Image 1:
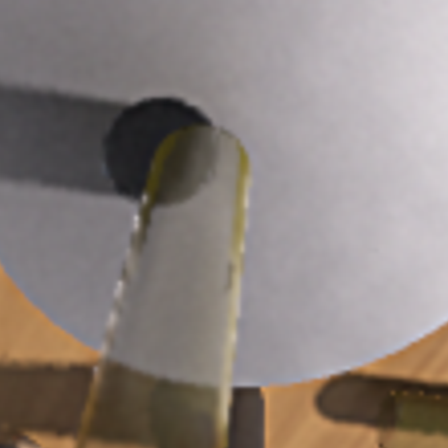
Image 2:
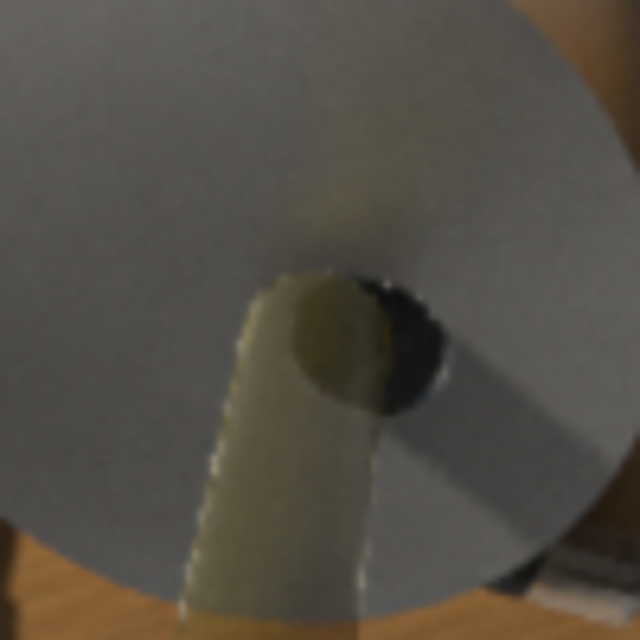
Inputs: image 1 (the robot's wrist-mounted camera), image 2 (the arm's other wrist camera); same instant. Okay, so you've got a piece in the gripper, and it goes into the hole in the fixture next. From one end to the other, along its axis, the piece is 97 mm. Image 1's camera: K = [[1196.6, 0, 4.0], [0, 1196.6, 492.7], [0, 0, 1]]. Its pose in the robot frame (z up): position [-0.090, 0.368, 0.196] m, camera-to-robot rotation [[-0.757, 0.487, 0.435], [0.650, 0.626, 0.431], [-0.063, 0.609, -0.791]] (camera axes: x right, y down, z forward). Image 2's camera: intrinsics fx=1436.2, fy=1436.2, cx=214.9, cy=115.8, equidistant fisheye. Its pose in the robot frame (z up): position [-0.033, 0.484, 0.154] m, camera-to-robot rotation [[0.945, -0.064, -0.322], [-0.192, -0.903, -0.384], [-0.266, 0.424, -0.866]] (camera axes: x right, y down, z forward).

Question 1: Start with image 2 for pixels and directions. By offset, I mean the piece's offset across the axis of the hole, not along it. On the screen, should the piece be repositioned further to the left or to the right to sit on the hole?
It should be repositioned further to the right.

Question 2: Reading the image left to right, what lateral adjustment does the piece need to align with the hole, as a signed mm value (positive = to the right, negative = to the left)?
+5 mm

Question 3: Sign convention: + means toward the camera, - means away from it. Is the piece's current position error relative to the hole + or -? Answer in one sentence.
The error is +.

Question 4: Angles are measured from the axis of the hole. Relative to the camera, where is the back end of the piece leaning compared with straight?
Away from the camera

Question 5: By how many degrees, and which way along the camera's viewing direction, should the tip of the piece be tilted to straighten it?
3° away from the camera
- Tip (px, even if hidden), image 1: (200, 170)
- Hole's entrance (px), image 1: (159, 153)
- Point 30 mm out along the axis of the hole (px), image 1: (170, 266)
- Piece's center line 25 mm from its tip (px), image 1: (184, 258)
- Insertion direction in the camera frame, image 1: [0.06, -0.61, 0.79]
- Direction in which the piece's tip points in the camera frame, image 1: [0.20, -0.58, 0.79]
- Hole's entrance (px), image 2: (366, 348)
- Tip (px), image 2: (319, 322)
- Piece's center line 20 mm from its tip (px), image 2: (291, 493)
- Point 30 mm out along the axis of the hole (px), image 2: (287, 590)
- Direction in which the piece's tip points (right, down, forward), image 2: [0.16, -0.51, 0.85]
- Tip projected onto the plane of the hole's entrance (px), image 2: (324, 309)
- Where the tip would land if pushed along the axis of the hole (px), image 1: (199, 163)

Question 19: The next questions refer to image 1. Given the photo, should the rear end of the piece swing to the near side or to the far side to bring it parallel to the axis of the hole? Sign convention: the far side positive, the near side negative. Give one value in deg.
3
